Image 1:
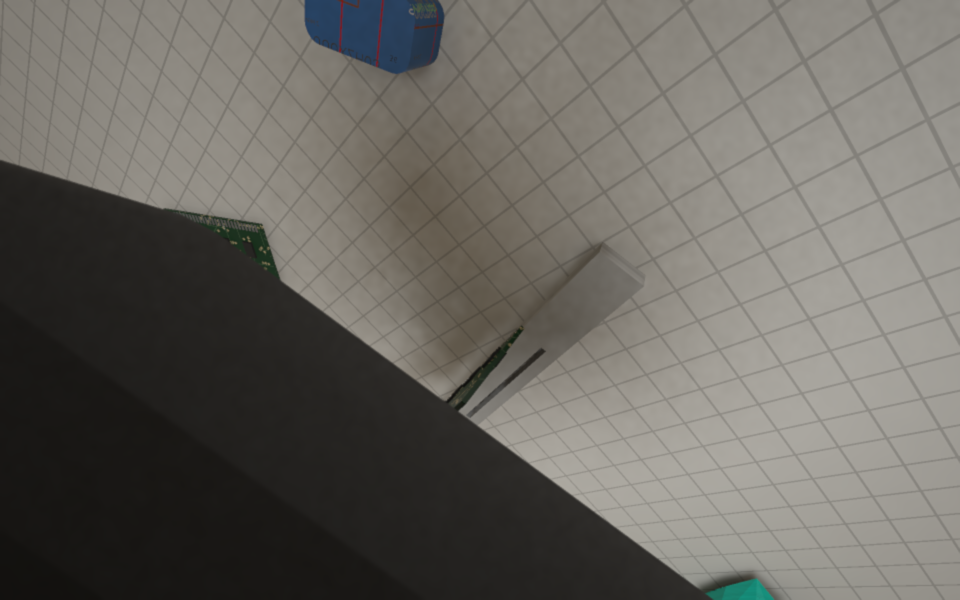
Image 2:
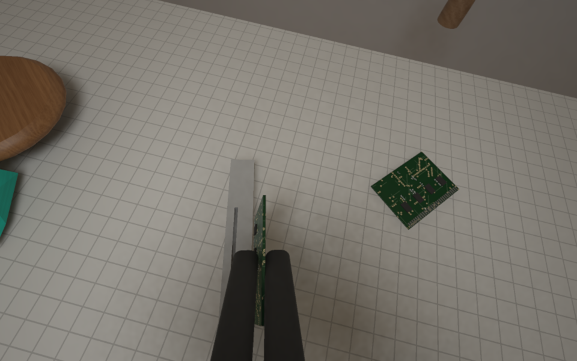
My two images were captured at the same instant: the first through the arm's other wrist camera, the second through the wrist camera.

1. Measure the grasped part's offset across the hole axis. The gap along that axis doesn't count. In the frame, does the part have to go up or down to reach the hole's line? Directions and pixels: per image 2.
It has to go up in the frame.

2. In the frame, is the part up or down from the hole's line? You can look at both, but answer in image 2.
It's down from the line in the frame.

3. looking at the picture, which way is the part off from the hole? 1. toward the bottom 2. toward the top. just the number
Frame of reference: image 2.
1

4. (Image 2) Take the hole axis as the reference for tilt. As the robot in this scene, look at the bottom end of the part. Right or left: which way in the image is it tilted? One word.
left

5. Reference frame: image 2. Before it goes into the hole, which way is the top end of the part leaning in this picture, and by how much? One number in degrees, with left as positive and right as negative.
-8°

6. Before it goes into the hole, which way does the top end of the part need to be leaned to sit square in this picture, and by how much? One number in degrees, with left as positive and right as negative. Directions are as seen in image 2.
8°

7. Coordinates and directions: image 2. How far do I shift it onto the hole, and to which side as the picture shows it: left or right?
14.7 mm to the left

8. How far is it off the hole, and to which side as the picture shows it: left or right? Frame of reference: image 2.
14.7 mm to the right

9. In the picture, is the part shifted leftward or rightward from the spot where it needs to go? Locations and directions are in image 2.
It's shifted rightward.
